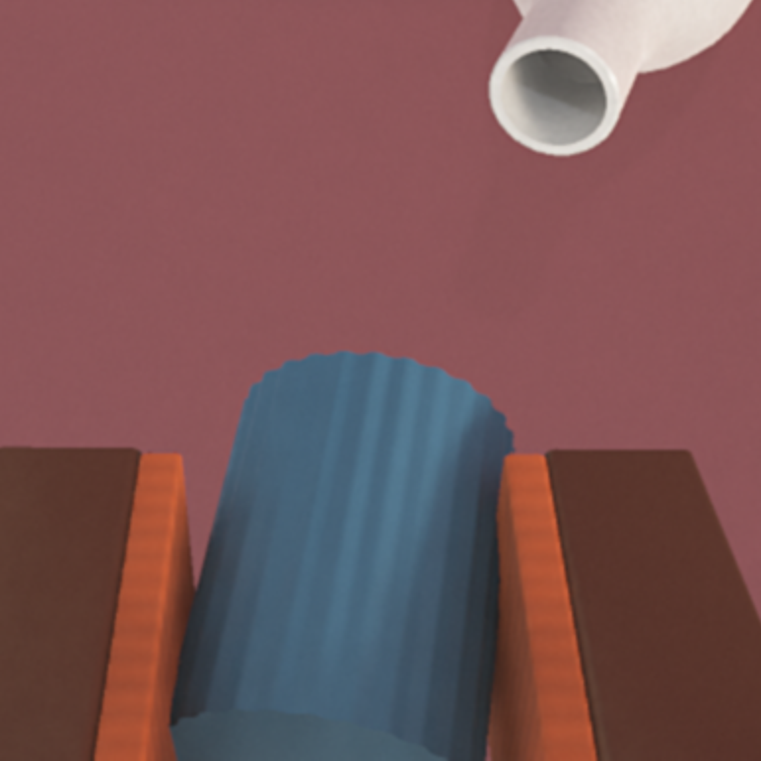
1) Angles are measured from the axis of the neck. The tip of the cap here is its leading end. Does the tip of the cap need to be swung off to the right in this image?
Yes.
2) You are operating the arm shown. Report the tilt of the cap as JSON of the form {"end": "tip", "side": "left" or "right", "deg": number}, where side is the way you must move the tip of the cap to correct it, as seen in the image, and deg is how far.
{"end": "tip", "side": "right", "deg": 15}
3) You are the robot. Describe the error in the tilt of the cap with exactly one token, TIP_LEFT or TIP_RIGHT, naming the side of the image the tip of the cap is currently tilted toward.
TIP_LEFT
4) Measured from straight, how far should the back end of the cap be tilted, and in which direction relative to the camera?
9°, toward the camera
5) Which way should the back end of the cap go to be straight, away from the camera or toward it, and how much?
Toward the camera, 9 degrees.
